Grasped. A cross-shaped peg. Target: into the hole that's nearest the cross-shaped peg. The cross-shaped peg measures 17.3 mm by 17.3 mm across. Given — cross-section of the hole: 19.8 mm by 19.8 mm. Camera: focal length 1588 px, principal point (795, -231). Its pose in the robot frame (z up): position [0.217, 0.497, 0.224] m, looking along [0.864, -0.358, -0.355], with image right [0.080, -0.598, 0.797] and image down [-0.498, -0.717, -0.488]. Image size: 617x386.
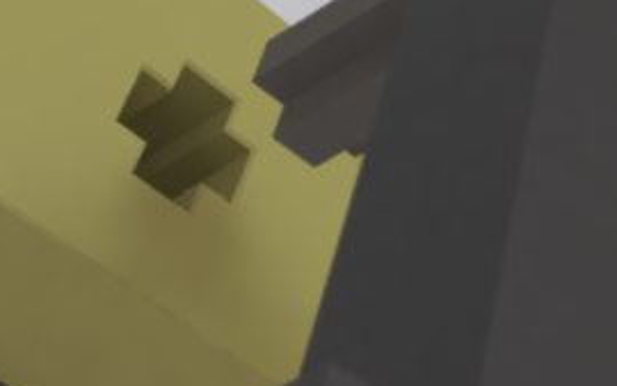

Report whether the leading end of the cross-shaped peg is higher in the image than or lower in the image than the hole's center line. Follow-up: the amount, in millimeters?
4.4 mm lower

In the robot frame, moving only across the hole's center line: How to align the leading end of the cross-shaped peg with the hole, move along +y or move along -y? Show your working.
Move toward the bottom of the picture ≈ -4.4 mm, along [-0.39, -0.92, 0.00]
Move to the far side ≈ 5.2 mm, along [0.92, -0.39, 0.00]
y: -4.4 × -0.92 + 5.2 × -0.39 = 2.0 mm
Answer: +y

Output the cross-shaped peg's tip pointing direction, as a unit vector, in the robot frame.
[0.00, 0.00, -1.00]

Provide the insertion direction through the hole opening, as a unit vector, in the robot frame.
[0.00, 0.00, -1.00]

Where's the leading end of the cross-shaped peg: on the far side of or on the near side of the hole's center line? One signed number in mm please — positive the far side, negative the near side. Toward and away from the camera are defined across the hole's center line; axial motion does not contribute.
-5.2

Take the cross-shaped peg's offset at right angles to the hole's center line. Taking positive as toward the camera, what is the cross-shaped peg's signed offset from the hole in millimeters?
+5.2 mm

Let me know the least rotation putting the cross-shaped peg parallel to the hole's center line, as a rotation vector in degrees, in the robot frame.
[0, 0, 0]

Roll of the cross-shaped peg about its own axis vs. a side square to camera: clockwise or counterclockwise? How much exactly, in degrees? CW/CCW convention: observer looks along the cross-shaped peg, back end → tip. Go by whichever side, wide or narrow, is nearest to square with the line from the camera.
31° counterclockwise

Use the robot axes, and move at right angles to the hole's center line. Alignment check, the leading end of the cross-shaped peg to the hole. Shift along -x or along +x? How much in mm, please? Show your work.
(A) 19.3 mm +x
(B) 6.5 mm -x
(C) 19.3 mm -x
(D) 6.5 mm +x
Move toward the bottom of the picture ≈ -4.4 mm, along [-0.39, -0.92, 0.00]
Move to the far side ≈ 5.2 mm, along [0.92, -0.39, 0.00]
x: -4.4 × -0.39 + 5.2 × 0.92 = 6.5 mm
Answer: D

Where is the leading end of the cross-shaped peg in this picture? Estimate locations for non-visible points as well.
(311, 99)

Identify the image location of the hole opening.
(189, 134)

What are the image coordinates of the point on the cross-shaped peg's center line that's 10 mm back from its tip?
(366, 66)

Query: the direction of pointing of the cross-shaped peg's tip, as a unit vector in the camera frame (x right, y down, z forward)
[-0.80, 0.49, 0.36]

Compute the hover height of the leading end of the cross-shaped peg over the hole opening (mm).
25.1

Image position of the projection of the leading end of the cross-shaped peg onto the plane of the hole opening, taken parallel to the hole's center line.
(180, 178)
